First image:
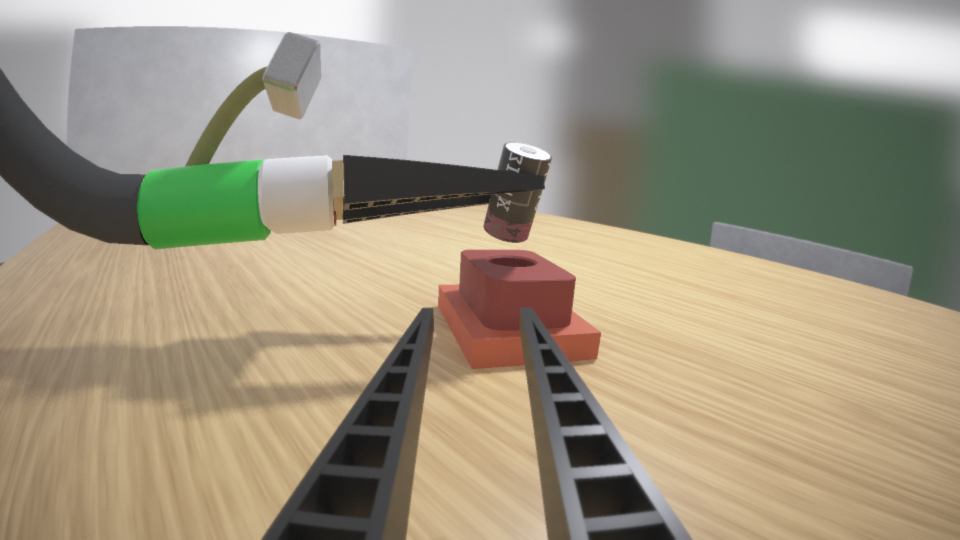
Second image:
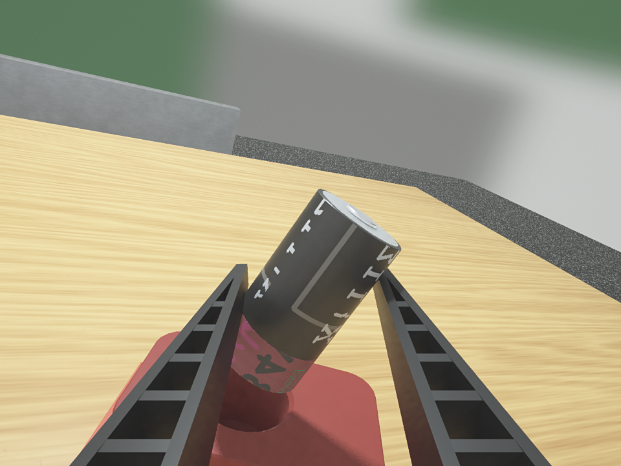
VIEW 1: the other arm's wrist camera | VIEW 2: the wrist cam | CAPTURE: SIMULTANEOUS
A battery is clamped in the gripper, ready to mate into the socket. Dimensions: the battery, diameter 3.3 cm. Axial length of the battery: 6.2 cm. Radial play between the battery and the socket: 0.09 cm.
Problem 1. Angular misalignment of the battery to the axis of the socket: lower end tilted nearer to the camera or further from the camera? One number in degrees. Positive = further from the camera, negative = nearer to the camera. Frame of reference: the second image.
-5
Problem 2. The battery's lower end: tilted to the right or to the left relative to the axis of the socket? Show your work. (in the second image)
Lower end at [257, 357]
50 mm back along its center line: [340, 244]
If it were straight, that would be at [292, 227]
The difference has a component of 52.0 px to the right
At about 3.11 px/mm, that's 52.0 / 3.11 = 16.7 mm
Its back end leans asin(16.7 / 50) = 20° that way, so its lower end points to the left
=> left
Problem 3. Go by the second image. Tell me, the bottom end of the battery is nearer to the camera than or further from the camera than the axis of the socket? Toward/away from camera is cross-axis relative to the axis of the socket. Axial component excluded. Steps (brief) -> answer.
The second image: lower end at [257, 357], socket at [246, 393]
The first image: lower end at [505, 231], socket at [511, 260]
Let g be the gap along the axis, d the offset away from the second image's camera, and s the offset to the right in the second image
s ≈ 0.7 mm
In the second image it looks 12.4 mm out along the axis: 0.77 g + 0.64 d = 12.4
In the first image it looks -5.8 mm across the axis (right is positive): 0.94 d + 0.34 s = -5.8
Solving: g = 21.4 mm, d = -6.4 mm
=> nearer
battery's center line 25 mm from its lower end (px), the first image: [514, 199]
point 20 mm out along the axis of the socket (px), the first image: [513, 233]
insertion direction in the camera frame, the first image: [-0.06, 0.97, 0.25]
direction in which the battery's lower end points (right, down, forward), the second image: [-0.57, 0.79, 0.22]
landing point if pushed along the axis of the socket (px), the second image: [244, 405]
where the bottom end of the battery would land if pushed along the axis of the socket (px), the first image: [503, 261]
